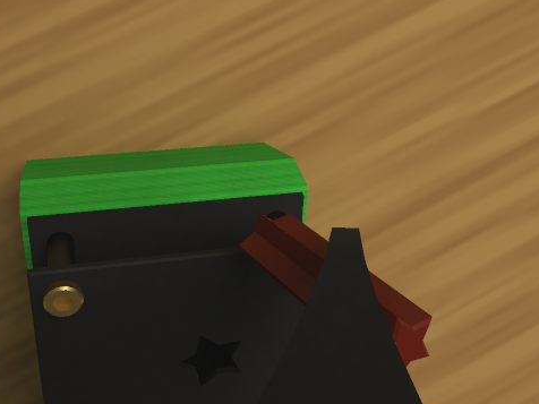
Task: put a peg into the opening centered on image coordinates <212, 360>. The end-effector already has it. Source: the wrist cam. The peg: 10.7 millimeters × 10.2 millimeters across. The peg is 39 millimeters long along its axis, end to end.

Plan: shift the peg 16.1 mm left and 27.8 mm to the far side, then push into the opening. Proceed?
Not yet. Tilt the peg's tail end 18° left and 4° to the far side, pivoting on its tip. Then make that move, and push it straight in.
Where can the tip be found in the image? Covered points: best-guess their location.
[266, 235]
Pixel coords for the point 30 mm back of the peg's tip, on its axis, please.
[368, 316]
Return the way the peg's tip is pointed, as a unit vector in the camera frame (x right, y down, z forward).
[-0.52, -0.34, 0.78]
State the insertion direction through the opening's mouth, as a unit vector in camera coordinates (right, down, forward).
[-0.25, -0.51, 0.82]
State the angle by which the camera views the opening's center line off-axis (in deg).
44°
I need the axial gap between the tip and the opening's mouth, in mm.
3.9 mm
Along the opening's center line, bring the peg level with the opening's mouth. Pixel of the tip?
[261, 223]
